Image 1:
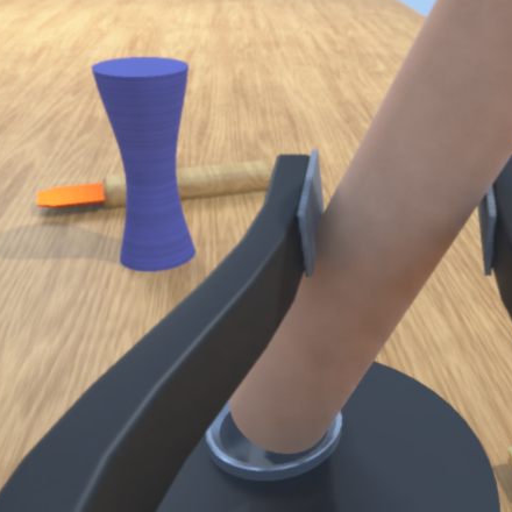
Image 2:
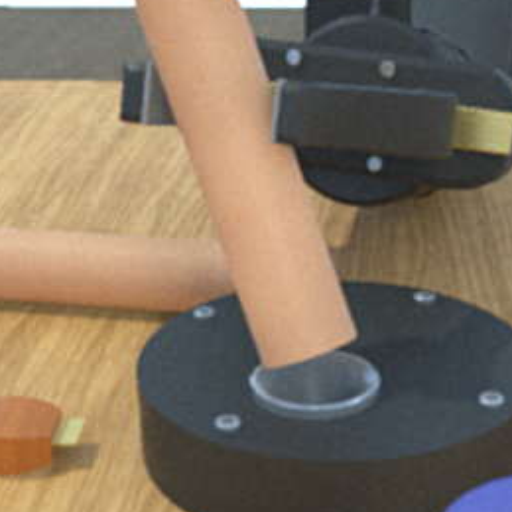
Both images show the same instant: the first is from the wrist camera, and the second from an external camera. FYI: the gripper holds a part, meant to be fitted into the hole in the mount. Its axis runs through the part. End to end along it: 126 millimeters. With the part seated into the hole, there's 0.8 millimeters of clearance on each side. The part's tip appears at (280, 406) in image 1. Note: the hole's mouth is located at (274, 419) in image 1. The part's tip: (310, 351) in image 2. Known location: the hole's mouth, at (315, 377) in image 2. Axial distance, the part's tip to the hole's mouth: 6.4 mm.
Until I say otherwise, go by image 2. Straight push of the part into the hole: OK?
Not yet. Tilt the part's top 19° right and 19° closer to the camera, pivoting on its tip. Move the part 1.2 mm right and 2.8 mm closer to the camera. Then push it straight in.
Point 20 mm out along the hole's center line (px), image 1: (273, 354)
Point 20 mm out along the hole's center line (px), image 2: (314, 309)
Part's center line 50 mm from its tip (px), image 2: (247, 173)
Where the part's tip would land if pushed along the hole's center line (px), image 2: (310, 372)
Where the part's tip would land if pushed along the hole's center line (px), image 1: (281, 426)

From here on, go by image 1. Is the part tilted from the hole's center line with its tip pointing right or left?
Left
